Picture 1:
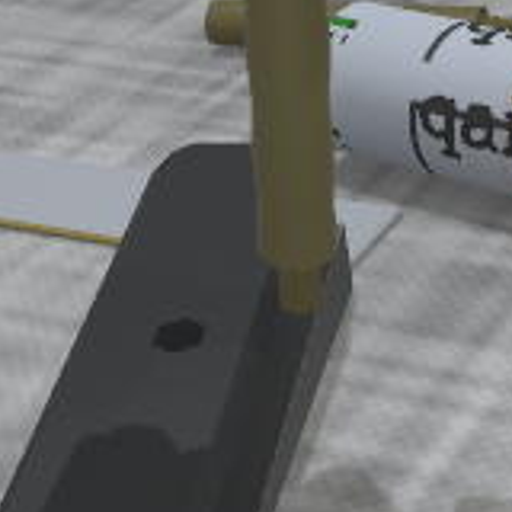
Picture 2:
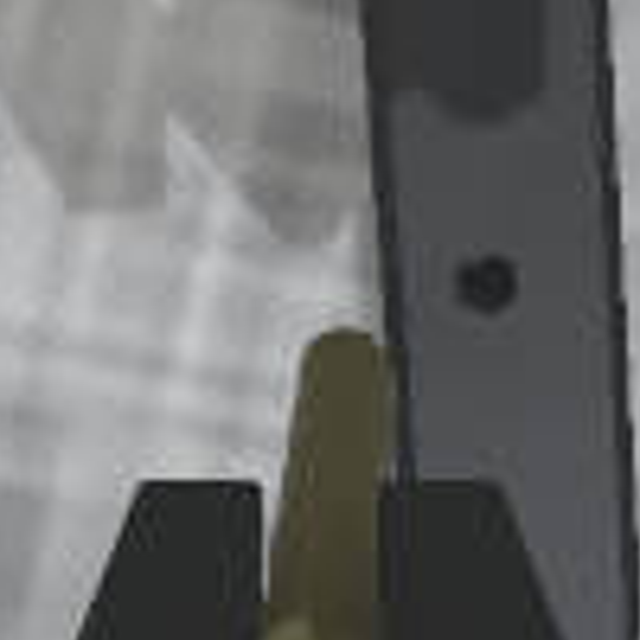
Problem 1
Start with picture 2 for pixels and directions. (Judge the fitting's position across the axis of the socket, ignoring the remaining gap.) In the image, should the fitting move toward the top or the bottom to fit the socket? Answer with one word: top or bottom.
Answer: top
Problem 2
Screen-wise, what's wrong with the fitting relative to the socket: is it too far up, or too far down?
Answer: It's too far down on the screen.
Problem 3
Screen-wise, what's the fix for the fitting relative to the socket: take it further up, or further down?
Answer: Take it further up on the screen.
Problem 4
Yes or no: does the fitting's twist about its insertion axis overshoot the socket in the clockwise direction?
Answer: No
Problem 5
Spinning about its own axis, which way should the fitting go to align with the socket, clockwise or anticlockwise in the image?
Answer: It should go clockwise.
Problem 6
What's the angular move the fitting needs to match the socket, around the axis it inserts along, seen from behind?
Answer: 13 degrees clockwise
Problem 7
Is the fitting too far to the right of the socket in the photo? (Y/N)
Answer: N
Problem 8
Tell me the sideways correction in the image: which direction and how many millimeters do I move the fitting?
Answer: Right, 9.6 mm
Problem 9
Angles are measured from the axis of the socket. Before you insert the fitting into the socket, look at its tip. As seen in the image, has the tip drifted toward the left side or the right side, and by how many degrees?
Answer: The right side, 3 degrees
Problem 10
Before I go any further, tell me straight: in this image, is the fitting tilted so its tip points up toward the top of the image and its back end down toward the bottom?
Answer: Yes
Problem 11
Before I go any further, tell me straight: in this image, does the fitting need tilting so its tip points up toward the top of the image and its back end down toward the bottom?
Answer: No
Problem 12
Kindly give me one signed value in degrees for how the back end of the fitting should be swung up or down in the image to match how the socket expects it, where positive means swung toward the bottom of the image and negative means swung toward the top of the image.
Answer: -8°
